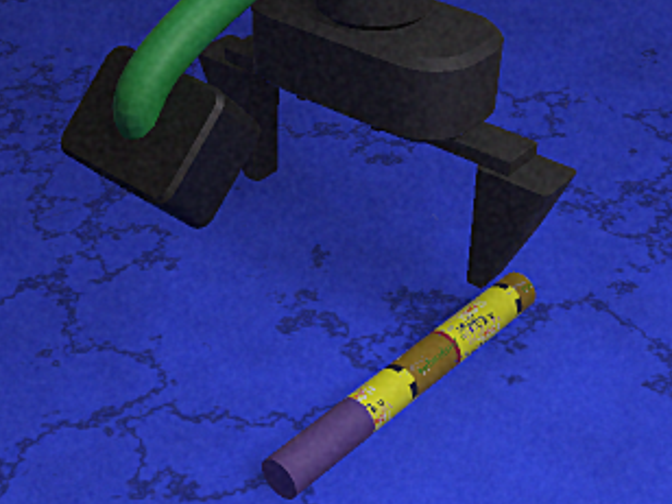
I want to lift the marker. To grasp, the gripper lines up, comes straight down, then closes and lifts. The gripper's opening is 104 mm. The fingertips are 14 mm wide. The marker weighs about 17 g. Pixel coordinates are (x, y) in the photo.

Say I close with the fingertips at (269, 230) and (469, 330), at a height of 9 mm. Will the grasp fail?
Yes.
